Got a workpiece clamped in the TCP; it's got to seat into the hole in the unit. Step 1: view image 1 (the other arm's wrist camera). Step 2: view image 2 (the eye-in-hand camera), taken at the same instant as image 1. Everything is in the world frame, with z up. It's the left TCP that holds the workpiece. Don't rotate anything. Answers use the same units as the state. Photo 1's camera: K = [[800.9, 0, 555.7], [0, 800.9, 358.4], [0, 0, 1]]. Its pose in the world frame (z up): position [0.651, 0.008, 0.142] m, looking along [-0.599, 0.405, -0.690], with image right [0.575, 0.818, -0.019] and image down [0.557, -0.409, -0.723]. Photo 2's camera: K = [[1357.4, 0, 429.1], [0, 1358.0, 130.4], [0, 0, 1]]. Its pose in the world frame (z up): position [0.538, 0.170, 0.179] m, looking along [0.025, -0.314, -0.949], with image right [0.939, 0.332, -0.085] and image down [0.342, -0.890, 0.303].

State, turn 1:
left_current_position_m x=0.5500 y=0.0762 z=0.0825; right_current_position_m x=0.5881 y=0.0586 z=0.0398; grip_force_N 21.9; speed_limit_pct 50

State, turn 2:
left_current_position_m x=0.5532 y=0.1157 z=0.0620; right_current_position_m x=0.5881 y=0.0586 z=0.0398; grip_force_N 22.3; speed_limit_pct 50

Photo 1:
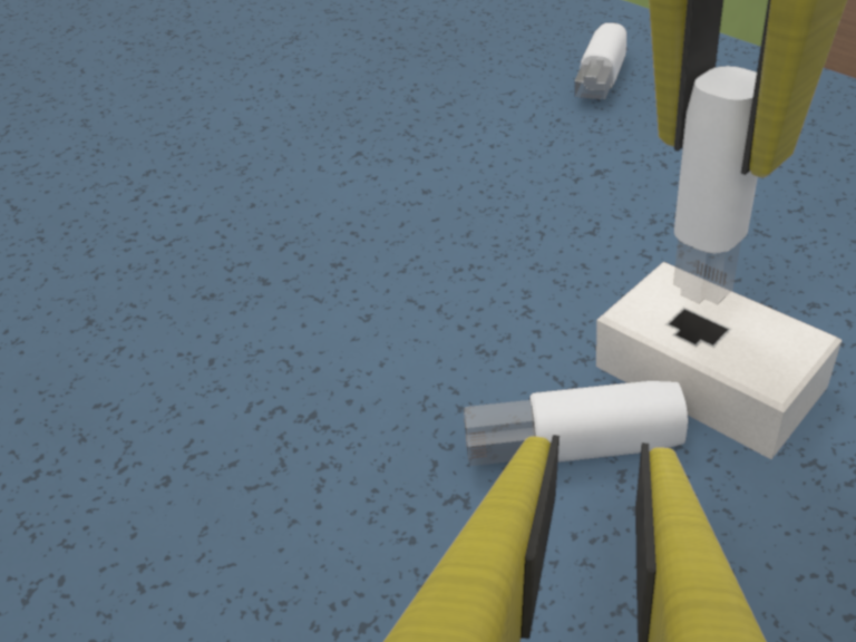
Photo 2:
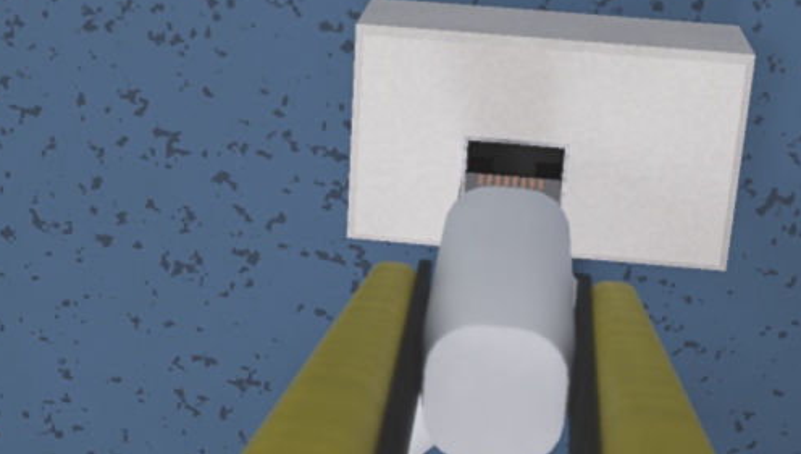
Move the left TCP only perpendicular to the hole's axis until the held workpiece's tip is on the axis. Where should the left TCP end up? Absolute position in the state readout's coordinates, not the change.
x=0.5535 y=0.1157 z=0.0620
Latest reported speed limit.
50%
